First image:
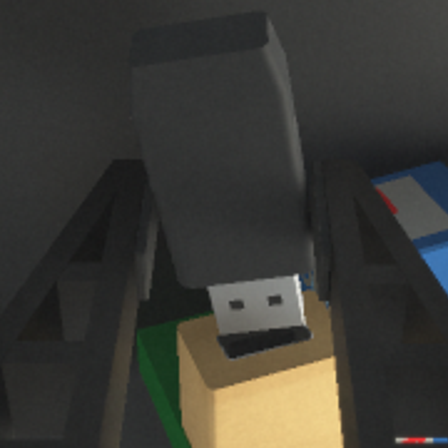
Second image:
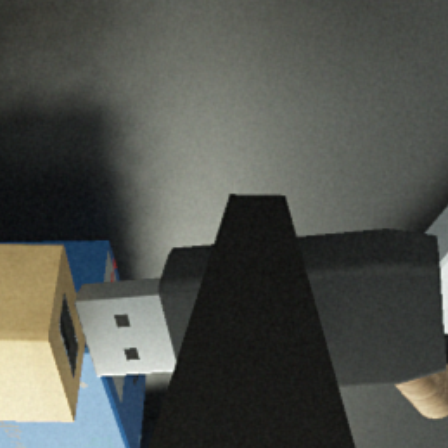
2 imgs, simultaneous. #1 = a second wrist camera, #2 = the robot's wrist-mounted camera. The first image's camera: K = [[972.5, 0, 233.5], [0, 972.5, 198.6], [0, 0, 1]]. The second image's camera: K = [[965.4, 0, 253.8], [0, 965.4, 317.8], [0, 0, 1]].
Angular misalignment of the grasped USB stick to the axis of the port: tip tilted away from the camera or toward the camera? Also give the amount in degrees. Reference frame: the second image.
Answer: away, 10 degrees
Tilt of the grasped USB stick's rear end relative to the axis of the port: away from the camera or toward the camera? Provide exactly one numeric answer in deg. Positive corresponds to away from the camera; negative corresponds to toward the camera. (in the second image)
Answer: -10
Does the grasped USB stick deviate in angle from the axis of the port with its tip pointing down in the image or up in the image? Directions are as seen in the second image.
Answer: down
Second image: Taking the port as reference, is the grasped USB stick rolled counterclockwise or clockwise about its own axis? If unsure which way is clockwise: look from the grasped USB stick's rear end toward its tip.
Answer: clockwise
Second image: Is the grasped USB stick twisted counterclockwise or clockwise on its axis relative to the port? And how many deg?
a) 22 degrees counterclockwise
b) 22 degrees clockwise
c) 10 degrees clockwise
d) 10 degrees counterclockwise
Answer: b
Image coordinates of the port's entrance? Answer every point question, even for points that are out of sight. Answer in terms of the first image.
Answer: (264, 337)
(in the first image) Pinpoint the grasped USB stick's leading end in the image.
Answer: (262, 319)
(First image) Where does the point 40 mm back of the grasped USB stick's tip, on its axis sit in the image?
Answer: (208, 81)
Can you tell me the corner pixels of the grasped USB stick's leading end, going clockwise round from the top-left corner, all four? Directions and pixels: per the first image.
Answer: (220, 313), (303, 303), (305, 326), (220, 336)
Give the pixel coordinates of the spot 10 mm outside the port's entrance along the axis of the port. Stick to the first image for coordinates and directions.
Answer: (265, 282)
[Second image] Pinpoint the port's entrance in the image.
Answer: (68, 336)
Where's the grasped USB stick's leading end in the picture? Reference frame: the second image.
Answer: (88, 330)
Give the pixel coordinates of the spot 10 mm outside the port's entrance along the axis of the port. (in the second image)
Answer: (145, 338)
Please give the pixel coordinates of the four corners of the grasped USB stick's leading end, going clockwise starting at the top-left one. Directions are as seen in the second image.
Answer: (81, 283), (103, 356), (96, 377), (72, 302)
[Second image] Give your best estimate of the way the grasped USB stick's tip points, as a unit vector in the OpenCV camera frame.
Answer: [-0.98, 0.08, 0.17]
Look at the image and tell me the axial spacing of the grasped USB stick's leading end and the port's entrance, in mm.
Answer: 2.5 mm
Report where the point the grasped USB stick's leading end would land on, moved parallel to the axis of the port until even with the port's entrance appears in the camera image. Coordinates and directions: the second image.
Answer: (69, 330)
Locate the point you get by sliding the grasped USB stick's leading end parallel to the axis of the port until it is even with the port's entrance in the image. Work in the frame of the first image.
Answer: (261, 332)
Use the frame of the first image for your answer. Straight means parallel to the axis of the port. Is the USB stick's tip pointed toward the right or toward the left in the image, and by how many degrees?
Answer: Toward the right, 10°
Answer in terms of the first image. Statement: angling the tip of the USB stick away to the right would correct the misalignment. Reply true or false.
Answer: false
